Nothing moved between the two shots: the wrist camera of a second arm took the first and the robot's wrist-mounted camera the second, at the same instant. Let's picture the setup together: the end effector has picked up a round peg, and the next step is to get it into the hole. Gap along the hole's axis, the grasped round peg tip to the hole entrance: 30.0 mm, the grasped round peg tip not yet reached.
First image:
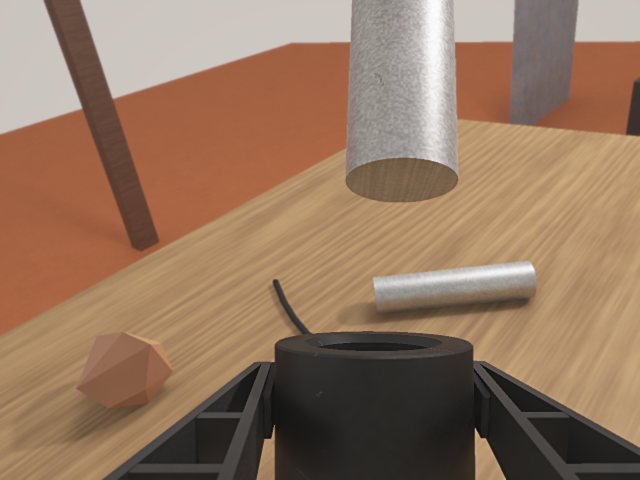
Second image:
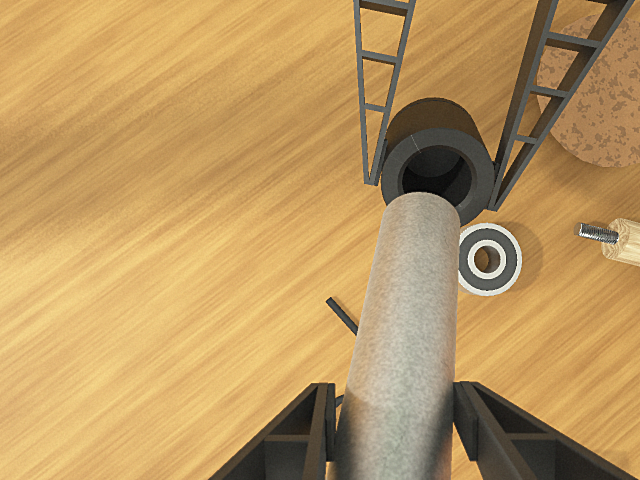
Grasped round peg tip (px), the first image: [400, 182]
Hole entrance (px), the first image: [372, 341]
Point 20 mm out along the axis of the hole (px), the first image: [371, 233]
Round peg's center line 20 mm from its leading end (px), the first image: [401, 90]
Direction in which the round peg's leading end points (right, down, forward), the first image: [-0.05, 0.96, -0.28]
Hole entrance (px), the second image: [436, 183]
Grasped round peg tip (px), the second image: [420, 224]
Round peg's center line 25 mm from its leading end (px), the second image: [412, 287]
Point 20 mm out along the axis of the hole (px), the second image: [440, 208]
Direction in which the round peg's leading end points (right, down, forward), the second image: [0.21, -0.65, 0.73]
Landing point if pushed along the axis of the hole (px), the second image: [417, 184]
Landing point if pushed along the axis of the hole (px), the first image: [402, 340]

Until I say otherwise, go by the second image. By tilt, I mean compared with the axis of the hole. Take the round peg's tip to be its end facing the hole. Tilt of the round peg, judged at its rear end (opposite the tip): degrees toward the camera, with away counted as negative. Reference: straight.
-12°

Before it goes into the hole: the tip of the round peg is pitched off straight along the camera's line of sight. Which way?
Toward the lens

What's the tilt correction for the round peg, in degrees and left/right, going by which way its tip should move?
7° left

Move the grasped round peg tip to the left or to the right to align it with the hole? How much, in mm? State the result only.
6.2 mm right

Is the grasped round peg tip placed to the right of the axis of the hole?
No
